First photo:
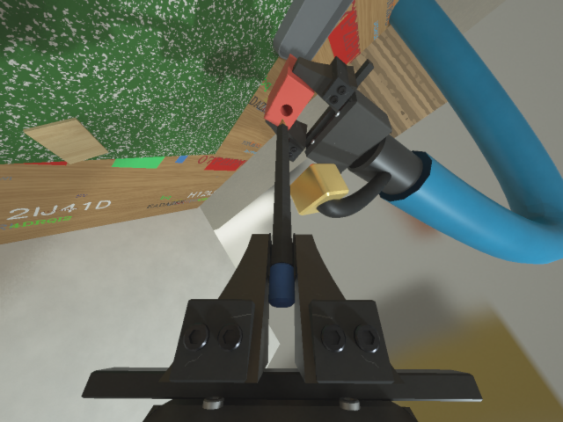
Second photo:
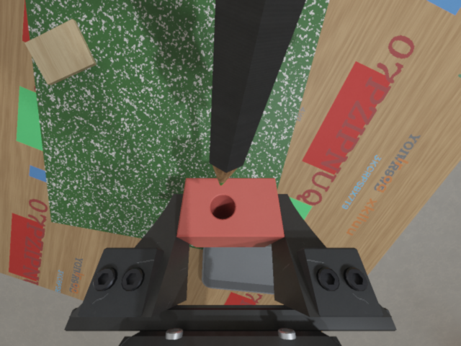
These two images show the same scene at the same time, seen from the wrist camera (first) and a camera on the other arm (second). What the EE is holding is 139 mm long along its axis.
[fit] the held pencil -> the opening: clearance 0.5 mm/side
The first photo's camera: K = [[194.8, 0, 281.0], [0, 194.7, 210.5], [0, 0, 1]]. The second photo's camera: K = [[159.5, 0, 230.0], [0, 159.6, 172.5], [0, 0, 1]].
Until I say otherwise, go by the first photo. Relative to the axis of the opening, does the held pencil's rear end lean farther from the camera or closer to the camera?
closer
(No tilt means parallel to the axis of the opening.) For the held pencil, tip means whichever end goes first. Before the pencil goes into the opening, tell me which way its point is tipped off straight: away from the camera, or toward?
Away
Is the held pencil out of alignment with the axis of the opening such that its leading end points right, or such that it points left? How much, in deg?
3 degrees left
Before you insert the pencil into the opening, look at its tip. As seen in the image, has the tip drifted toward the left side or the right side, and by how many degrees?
The left side, 3 degrees
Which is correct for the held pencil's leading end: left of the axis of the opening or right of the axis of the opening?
left
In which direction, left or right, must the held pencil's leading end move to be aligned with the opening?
right
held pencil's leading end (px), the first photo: (282, 119)
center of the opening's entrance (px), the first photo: (286, 110)
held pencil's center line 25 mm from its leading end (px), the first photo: (282, 135)
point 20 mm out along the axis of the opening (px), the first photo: (284, 124)
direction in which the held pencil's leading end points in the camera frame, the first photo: [0.01, -0.77, 0.64]
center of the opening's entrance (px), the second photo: (222, 206)
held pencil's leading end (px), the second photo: (220, 184)
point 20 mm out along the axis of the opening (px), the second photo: (219, 185)
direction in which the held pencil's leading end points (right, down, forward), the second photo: [-0.14, 0.50, 0.86]
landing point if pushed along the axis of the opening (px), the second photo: (222, 200)
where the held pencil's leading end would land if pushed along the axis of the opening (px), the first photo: (283, 109)
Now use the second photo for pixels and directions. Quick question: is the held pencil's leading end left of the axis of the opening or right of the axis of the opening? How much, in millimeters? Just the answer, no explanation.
0 mm
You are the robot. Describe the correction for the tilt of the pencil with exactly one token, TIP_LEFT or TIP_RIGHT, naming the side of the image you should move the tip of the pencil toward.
TIP_RIGHT
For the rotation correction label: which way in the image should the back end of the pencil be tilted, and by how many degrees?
Left, 8°
